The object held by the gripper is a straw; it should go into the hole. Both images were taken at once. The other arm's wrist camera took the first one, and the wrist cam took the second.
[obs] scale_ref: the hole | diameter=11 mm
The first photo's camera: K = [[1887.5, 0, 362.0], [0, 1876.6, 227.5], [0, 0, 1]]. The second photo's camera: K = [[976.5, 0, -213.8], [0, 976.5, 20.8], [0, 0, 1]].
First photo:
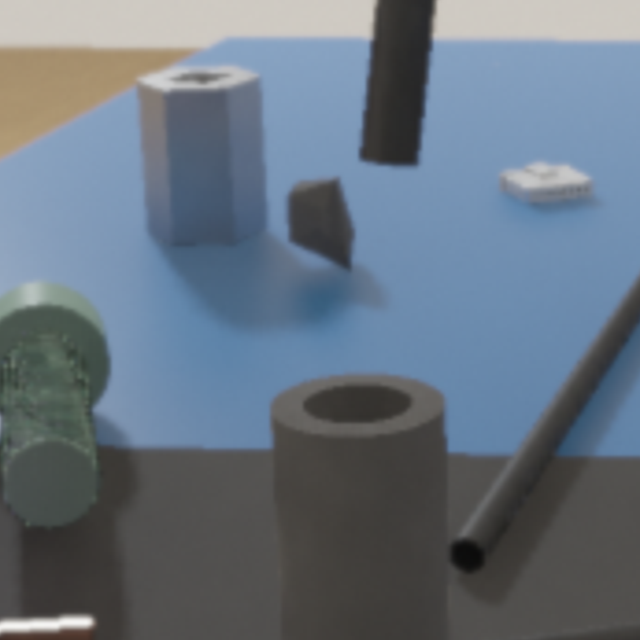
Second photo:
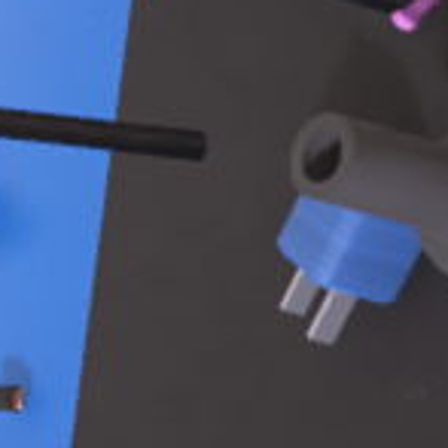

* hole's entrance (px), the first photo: (357, 403)
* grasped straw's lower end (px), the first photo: (388, 162)
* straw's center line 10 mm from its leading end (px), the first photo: (399, 60)
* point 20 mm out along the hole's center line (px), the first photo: (350, 209)
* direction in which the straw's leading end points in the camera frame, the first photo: [-0.10, 0.98, 0.17]
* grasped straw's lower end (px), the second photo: (199, 146)
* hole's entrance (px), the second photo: (321, 155)
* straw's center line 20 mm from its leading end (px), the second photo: (99, 134)
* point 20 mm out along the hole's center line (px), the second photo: (229, 130)
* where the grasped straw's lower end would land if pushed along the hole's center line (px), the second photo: (307, 175)
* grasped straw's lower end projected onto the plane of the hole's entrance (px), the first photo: (396, 390)
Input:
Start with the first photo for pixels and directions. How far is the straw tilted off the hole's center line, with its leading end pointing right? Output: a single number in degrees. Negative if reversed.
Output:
-8
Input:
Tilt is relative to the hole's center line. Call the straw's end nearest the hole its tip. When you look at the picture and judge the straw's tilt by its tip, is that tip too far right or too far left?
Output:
The tip is too far left.
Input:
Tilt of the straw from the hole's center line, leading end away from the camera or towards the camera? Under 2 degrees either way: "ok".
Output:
towards
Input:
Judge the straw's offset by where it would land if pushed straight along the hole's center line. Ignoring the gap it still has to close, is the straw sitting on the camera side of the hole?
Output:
No
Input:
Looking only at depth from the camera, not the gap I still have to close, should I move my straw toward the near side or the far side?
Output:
Toward the near side.
